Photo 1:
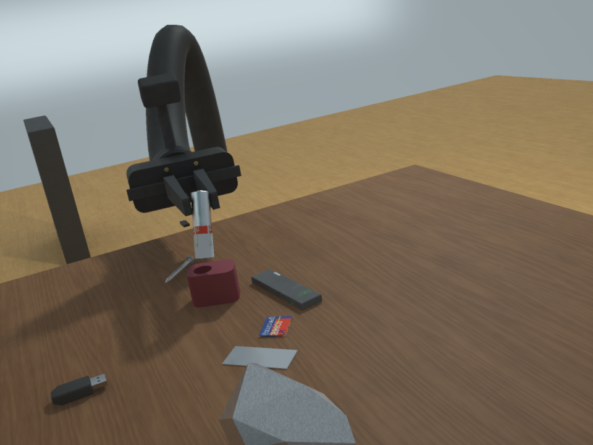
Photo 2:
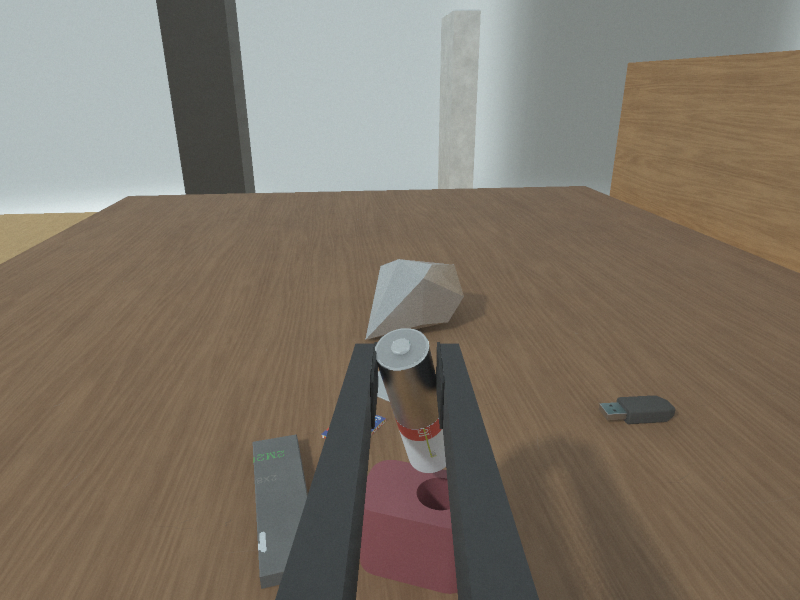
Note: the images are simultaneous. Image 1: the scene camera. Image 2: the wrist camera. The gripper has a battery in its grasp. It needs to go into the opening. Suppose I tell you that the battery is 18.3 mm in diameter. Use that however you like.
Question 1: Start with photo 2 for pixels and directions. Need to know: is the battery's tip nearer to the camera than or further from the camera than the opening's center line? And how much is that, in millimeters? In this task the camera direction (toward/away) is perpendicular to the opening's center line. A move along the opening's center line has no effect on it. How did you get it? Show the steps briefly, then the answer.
Photo 2: leading end at (430, 453), opening at (439, 493)
Photo 1: leading end at (204, 258), opening at (202, 269)
Let g be the gap along the axis, d the offset away from photo 2's camera, and s the offset to the right in photo 2
s ≈ -4.2 mm
In photo 2 it looks 15.3 mm out along the axis: 0.75 g + 0.66 d + 0.01 s = 15.3
In photo 1 it looks 10.4 mm out along the axis: 0.92 g - 0.39 d - 0.01 s = 10.4
Solving: g = 14.2 mm, d = 7.1 mm
Answer: further, 7.1 mm

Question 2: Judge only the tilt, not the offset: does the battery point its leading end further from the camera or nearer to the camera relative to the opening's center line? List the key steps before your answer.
If it were straight, the battery would be seen about 53° from end-on
It's seen about 32° from end-on
Its top leans 53 - 32 = 21° nearer to the camera, so its leading end points further from the camera
Answer: further

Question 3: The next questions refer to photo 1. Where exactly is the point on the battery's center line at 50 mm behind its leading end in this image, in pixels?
(201, 207)

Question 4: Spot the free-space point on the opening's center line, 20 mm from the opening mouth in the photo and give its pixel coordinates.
(198, 251)

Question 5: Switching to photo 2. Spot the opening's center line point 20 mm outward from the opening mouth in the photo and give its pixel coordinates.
(441, 452)

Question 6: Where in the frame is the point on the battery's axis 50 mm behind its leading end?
(409, 376)

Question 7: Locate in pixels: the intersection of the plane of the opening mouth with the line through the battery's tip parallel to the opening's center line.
(429, 481)

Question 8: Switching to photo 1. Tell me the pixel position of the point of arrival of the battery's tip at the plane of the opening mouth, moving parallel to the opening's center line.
(207, 271)
